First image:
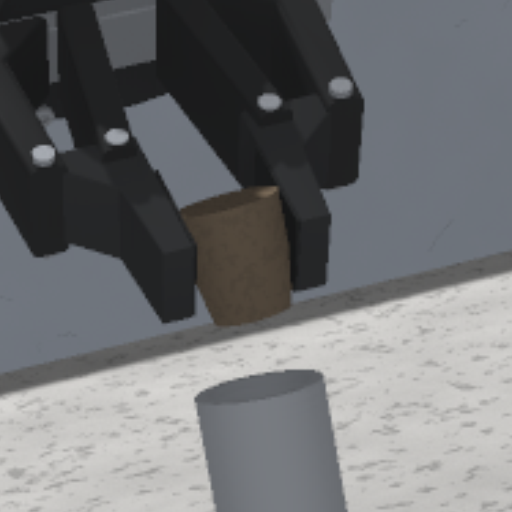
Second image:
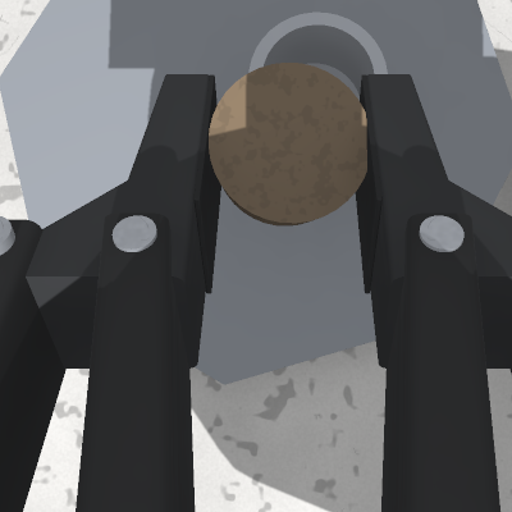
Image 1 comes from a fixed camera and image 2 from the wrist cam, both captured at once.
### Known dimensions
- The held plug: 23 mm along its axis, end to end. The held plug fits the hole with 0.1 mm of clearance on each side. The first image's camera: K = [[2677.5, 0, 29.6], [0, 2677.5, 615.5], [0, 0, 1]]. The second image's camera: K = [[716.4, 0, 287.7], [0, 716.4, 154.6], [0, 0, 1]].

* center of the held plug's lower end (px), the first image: (253,314)
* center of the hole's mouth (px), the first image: (258,386)
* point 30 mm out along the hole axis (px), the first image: (230,231)
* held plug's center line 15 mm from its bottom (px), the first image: (234,240)
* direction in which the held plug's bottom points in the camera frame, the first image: [0.26, 0.92, 0.28]
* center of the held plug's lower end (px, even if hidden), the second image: (280,170)
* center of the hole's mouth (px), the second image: (318,78)
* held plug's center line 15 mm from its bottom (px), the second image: (286,152)
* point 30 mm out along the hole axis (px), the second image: (327,16)
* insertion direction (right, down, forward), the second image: [0.00, 0.18, 0.98]
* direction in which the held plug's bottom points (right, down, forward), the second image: [-0.07, 0.18, 0.98]
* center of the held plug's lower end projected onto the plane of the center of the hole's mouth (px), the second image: (280,179)
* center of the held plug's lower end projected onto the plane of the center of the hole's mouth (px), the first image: (262,366)

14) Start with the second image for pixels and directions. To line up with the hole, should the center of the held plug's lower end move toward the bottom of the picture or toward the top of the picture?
up

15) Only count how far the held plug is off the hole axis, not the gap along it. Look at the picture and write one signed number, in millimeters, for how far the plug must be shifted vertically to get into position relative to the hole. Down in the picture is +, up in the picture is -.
-18.1 mm

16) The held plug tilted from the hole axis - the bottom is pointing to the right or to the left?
left

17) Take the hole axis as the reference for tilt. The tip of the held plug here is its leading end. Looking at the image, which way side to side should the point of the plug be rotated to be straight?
Right
